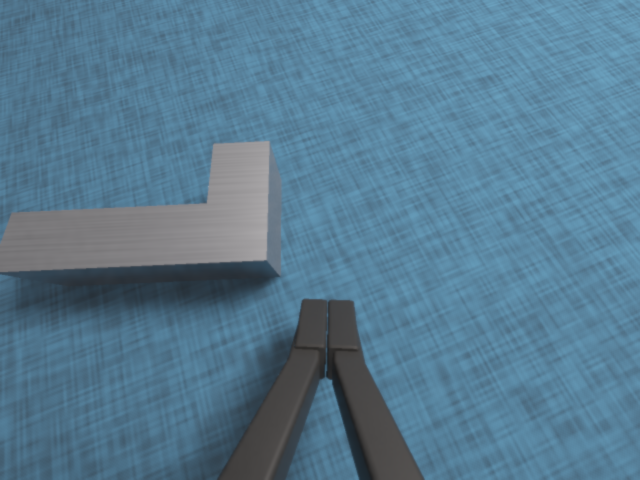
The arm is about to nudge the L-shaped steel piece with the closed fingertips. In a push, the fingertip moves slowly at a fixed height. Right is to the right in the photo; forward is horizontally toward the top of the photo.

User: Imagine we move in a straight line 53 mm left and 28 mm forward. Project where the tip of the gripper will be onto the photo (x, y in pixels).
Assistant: (185, 238)

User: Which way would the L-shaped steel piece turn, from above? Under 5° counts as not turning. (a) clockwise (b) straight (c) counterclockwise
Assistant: c
